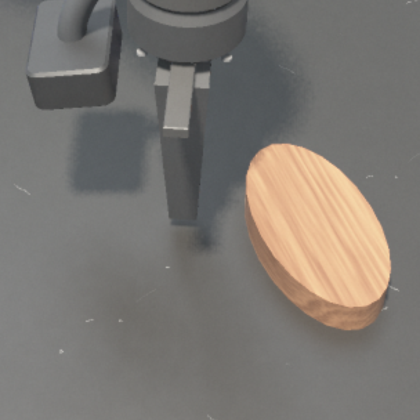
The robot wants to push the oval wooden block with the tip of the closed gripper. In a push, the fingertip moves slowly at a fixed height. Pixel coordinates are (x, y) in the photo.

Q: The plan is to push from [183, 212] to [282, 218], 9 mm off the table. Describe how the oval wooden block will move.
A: It slides, and turns clockwise by about 15° (seen from above).
